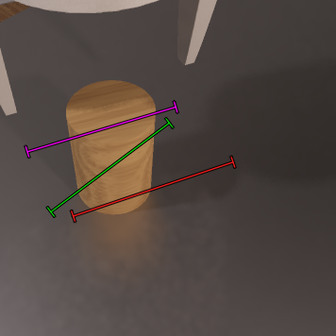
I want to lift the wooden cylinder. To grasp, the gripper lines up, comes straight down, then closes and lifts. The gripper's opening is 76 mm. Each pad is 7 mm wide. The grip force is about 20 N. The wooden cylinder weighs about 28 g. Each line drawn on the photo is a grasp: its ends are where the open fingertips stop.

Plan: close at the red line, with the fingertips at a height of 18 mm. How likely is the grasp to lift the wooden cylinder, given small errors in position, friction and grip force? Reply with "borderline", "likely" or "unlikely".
unlikely
